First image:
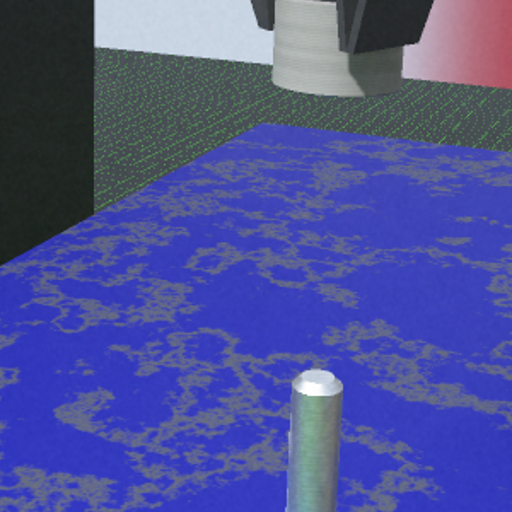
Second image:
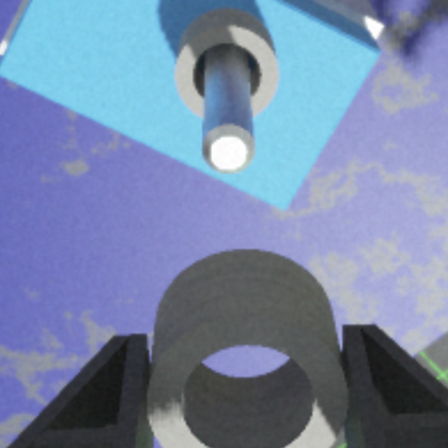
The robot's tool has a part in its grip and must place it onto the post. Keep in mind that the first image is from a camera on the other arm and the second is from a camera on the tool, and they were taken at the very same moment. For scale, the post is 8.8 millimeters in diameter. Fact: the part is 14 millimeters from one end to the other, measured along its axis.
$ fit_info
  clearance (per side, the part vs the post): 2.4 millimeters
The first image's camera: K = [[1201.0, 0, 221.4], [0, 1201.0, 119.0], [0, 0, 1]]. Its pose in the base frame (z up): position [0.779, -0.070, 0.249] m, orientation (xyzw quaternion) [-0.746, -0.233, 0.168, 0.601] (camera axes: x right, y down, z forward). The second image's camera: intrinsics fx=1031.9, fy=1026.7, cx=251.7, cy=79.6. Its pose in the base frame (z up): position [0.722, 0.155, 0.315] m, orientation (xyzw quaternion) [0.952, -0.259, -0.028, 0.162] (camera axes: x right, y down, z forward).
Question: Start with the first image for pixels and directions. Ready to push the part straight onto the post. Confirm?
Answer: Yes. It's lined up and straight, so guide it straight on.
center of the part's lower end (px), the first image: (336, 84)
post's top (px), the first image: (318, 376)
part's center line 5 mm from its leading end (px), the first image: (337, 54)
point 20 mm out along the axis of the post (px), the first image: (323, 265)
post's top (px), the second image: (228, 153)
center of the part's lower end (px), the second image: (244, 327)
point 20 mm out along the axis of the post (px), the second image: (229, 207)
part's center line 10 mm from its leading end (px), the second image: (246, 379)
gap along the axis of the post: 50.9 mm
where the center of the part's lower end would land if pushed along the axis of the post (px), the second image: (237, 154)
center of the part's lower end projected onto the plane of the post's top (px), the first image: (321, 380)
